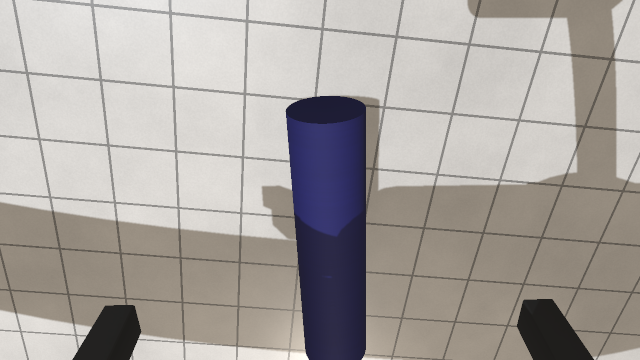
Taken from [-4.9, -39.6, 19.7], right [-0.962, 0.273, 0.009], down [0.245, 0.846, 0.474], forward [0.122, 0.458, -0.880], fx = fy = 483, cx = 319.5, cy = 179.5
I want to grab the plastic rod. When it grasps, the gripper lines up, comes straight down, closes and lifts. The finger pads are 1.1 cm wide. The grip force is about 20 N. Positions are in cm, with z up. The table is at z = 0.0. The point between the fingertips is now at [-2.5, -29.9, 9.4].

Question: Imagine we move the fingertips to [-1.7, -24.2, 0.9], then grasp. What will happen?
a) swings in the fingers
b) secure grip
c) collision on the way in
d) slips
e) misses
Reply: b
